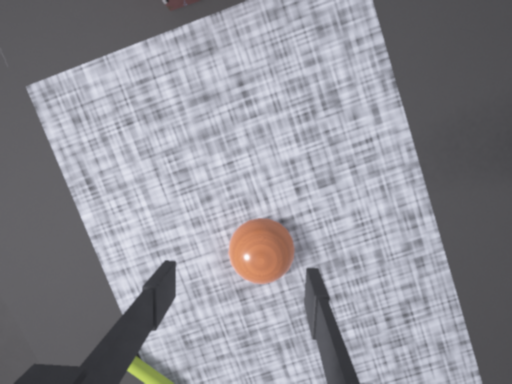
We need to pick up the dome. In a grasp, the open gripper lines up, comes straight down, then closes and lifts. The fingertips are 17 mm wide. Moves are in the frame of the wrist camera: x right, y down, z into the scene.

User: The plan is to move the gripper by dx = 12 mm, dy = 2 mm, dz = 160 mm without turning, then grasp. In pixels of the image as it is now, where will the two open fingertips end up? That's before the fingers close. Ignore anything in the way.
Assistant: [227, 239] and [294, 242]

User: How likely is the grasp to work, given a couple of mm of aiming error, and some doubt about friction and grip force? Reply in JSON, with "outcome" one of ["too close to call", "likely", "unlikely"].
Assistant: {"outcome": "too close to call"}

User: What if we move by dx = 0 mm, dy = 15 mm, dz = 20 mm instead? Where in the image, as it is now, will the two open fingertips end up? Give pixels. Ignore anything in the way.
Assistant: [184, 297] and [299, 303]

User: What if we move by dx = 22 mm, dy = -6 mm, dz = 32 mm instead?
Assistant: [225, 256] and [333, 261]

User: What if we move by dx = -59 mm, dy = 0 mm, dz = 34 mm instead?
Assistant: [90, 265] and [197, 270]

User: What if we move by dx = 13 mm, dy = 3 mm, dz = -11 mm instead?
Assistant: [198, 292] and [335, 299]
